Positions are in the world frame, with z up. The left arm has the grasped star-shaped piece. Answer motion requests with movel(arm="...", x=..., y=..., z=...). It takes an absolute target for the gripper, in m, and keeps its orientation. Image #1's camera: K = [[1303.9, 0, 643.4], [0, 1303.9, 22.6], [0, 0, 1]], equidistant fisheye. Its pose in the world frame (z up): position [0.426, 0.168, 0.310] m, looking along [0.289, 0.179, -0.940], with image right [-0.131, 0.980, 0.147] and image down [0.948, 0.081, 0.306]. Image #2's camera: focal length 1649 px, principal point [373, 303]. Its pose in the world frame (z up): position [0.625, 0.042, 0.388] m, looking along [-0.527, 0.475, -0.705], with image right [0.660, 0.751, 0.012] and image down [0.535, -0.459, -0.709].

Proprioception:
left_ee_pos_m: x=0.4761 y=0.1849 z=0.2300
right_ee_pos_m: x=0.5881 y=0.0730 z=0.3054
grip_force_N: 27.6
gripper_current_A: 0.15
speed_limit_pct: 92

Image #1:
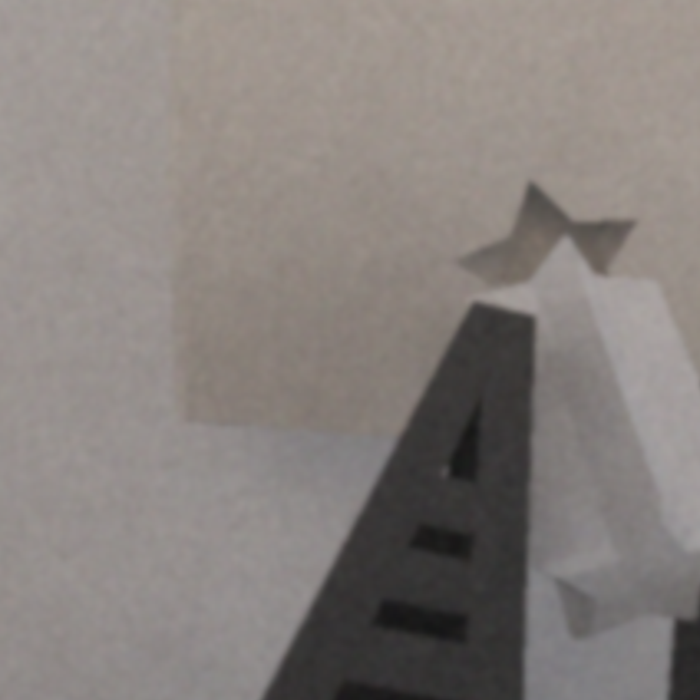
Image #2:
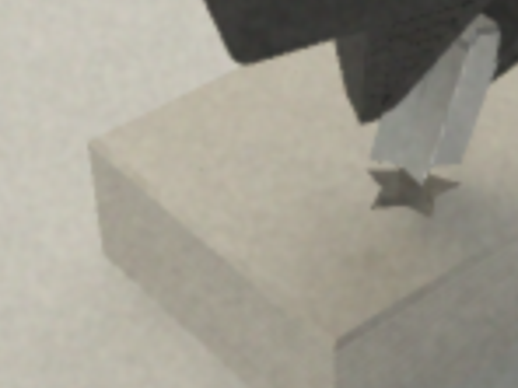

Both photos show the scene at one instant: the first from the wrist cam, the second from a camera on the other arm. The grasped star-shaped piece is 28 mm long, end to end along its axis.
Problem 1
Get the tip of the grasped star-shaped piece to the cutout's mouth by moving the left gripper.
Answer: movel(arm="left", x=0.4761, y=0.1849, z=0.2232)

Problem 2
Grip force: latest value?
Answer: 27.6 N

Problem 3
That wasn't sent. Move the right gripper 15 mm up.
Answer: movel(arm="right", x=0.5881, y=0.0730, z=0.3204)
